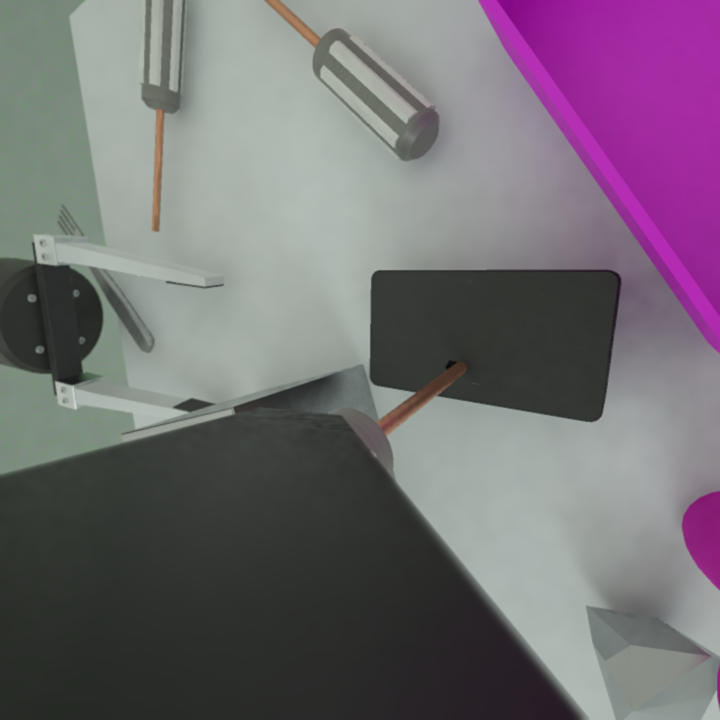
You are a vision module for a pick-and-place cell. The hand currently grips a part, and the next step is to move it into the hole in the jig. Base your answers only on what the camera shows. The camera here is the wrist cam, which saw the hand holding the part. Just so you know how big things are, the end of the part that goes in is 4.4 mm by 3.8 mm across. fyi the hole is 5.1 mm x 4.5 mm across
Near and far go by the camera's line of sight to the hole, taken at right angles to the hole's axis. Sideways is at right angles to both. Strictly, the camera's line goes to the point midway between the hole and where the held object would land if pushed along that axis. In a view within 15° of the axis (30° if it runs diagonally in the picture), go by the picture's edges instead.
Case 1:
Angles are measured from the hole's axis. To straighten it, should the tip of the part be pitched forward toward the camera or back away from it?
The tip should be pitched back away from the camera.
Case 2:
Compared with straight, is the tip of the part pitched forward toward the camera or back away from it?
The tip is pitched forward toward the camera.
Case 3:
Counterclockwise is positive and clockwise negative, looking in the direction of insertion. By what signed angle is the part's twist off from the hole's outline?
+12°
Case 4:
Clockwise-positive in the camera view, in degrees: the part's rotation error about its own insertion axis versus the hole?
-12°
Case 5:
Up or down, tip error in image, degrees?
Up 4°
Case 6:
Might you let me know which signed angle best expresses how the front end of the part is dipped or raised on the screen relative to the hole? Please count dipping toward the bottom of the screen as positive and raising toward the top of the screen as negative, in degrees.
-4°
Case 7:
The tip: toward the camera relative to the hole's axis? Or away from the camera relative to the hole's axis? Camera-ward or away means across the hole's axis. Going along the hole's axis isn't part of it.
Toward
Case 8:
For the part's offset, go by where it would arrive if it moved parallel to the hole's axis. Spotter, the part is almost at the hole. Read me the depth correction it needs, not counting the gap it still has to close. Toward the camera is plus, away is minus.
-4 mm
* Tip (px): [461, 367]
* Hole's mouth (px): [451, 367]
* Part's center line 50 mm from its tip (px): [396, 417]
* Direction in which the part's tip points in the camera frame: [0.55, -0.25, 0.80]
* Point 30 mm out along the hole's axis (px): [417, 385]
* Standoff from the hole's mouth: 1 mm
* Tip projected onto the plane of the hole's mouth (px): [462, 366]
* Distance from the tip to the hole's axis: 4 mm
